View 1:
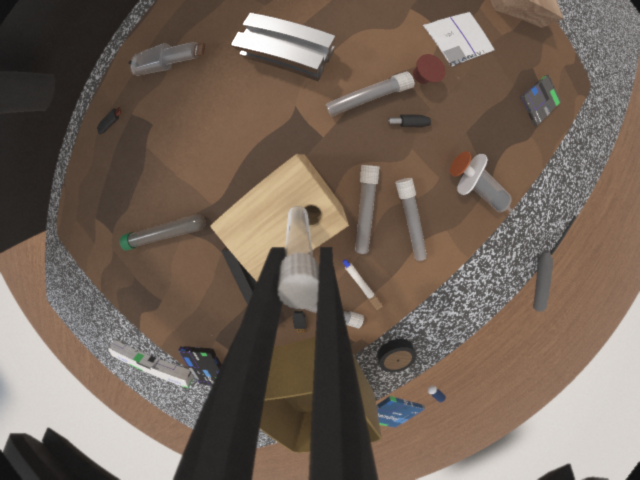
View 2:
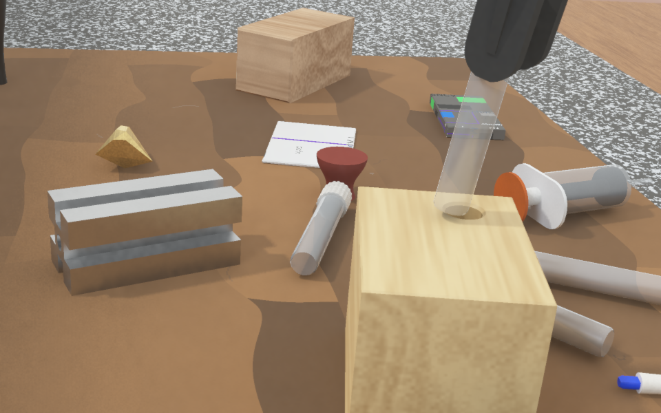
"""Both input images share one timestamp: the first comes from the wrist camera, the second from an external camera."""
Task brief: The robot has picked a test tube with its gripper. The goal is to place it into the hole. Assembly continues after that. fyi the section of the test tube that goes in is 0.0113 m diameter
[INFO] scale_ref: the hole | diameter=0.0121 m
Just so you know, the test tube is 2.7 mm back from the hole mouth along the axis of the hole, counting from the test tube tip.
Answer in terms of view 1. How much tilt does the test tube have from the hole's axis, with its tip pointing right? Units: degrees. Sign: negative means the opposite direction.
-7
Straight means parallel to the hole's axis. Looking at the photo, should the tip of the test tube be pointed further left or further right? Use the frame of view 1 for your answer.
It should be pointed further right.
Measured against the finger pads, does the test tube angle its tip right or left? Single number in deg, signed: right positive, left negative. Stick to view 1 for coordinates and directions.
-7
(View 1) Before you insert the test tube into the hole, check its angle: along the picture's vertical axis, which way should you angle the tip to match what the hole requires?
Down
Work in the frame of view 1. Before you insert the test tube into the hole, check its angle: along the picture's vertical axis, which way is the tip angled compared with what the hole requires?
Up
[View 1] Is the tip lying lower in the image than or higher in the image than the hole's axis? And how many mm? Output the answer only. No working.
1.2 mm higher
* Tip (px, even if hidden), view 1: (297, 214)
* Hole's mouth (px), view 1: (311, 215)
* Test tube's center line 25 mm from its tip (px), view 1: (298, 232)
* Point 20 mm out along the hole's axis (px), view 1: (309, 225)
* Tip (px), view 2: (449, 208)
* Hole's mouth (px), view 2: (464, 210)
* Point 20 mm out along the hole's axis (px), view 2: (472, 152)
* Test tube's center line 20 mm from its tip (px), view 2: (467, 149)
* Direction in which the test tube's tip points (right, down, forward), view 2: [-0.22, 0.90, 0.37]
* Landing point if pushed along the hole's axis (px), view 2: (448, 216)
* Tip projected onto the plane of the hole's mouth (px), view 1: (298, 213)
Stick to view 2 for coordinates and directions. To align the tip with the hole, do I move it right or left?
Right
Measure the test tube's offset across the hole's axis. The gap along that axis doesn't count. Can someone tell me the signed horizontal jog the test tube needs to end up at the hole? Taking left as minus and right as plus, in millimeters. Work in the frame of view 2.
+4.5 mm
